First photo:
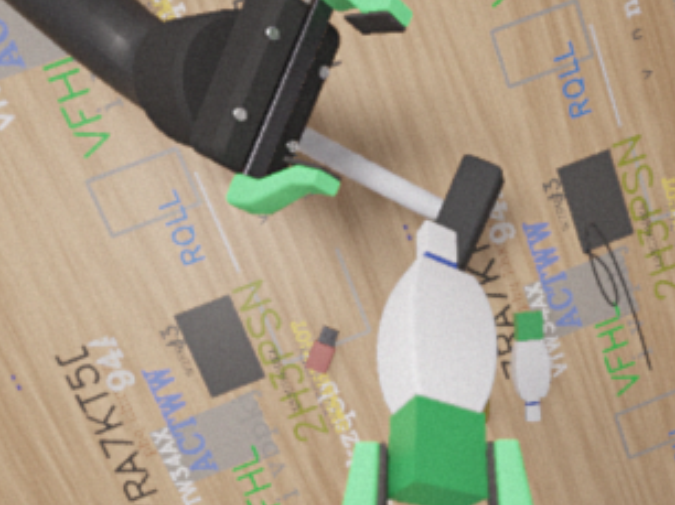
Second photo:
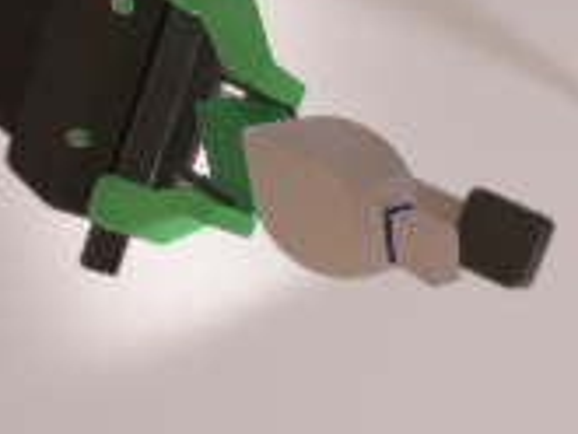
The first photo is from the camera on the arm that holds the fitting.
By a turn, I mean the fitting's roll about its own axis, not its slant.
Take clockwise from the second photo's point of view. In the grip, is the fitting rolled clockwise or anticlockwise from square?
Anticlockwise
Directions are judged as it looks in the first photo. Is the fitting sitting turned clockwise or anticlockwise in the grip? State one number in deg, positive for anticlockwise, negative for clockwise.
-31
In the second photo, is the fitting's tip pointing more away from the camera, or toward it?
Toward
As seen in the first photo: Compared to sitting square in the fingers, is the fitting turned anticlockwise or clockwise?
Clockwise
